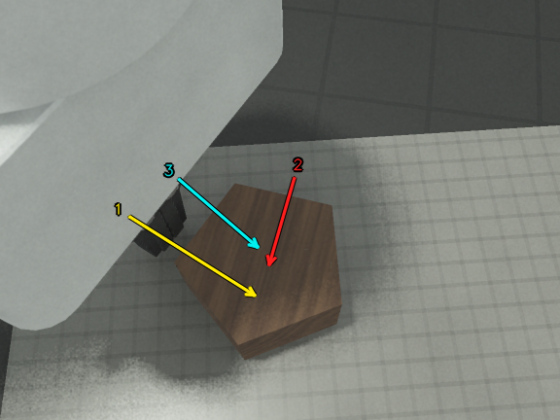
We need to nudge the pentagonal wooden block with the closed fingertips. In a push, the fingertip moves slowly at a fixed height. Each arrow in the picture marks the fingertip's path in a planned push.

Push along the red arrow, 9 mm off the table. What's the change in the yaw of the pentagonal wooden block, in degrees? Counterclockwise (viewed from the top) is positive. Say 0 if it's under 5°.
0

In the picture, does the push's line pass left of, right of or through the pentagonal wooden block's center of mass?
Through it

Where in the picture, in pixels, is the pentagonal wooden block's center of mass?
(266, 270)

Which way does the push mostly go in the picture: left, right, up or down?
down

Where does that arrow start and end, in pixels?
From (294, 178) to (269, 264)
